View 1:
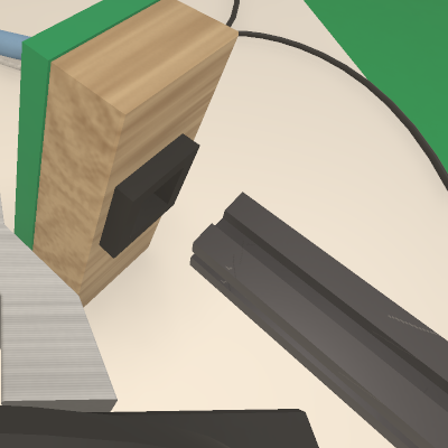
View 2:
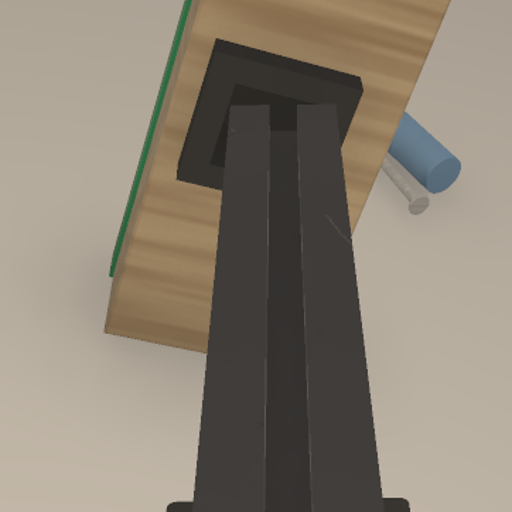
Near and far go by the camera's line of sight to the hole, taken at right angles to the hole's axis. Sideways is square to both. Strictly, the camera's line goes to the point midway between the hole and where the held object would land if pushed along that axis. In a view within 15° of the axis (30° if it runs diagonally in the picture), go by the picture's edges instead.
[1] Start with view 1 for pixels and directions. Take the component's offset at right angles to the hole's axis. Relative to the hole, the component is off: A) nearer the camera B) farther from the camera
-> A

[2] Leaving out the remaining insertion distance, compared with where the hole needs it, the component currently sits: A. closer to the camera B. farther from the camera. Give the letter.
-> A

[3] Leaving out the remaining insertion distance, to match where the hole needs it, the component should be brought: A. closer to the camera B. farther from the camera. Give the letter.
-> B

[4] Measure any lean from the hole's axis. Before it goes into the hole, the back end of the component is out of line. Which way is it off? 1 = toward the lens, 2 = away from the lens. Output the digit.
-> 1

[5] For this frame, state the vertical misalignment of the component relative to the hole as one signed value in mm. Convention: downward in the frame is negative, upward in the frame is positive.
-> +4.7 mm

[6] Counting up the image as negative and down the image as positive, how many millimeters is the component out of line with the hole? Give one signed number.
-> -4.7 mm
